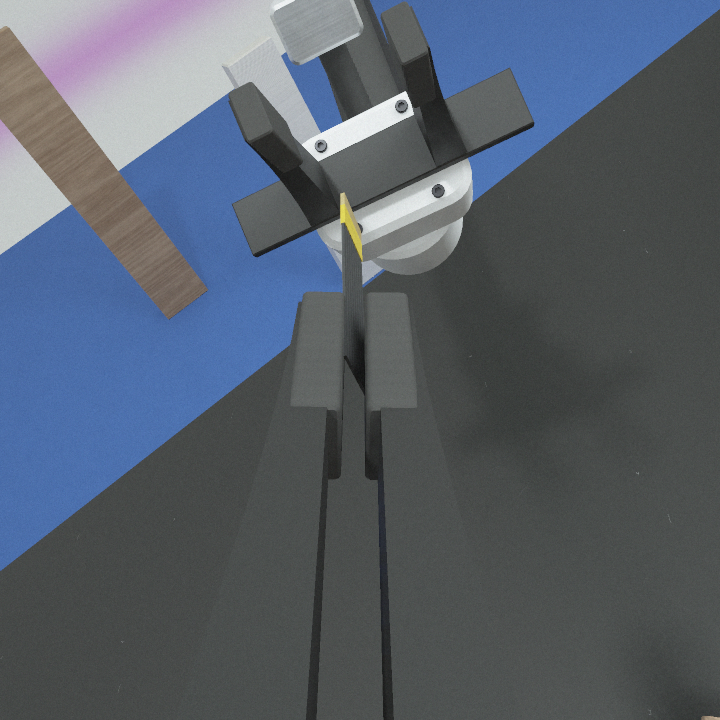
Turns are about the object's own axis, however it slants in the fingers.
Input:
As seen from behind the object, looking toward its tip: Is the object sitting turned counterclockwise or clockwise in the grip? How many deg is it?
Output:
Counterclockwise, 19.7°

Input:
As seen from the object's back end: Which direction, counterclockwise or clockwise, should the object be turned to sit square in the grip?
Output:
Clockwise

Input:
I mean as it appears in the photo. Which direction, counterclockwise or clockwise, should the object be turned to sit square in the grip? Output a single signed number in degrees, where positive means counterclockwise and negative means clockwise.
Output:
-19.7
